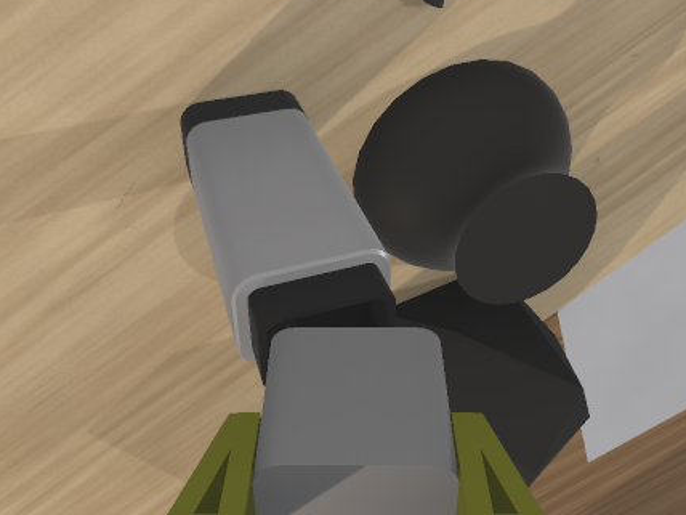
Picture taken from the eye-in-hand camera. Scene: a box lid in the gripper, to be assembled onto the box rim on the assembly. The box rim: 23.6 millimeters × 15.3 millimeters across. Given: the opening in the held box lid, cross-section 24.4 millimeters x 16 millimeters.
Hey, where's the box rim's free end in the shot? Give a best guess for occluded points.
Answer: (329, 340)
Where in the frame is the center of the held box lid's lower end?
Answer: (355, 367)
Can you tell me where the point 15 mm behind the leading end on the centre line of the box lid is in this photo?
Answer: (355, 449)
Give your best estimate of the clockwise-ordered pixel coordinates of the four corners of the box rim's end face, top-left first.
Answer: (256, 324), (396, 290), (393, 355), (262, 391)
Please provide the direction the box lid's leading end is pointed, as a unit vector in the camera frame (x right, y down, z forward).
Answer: [0.00, -0.51, 0.86]
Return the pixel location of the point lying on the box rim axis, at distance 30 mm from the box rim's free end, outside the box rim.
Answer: (395, 500)
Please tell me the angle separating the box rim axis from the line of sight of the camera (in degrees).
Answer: 48
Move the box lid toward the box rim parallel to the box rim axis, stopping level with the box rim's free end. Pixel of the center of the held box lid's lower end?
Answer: (345, 343)
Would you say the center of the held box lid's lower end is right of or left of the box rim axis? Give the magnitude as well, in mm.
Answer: 2 mm right
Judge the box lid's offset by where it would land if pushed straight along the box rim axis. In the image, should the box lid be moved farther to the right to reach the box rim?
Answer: No
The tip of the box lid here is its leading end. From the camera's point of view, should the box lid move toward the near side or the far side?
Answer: Toward the near side.
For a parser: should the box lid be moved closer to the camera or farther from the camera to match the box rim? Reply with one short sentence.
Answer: It should be moved closer to the camera.
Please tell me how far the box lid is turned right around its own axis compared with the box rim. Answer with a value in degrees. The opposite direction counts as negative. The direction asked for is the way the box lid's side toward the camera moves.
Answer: 0
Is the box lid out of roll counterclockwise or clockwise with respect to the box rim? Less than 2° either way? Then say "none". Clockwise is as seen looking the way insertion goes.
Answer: none
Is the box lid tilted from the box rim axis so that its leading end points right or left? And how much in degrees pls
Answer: 18° right
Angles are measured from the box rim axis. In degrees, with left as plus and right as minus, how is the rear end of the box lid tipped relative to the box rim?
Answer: +18°
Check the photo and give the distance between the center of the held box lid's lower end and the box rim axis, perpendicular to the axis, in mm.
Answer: 3
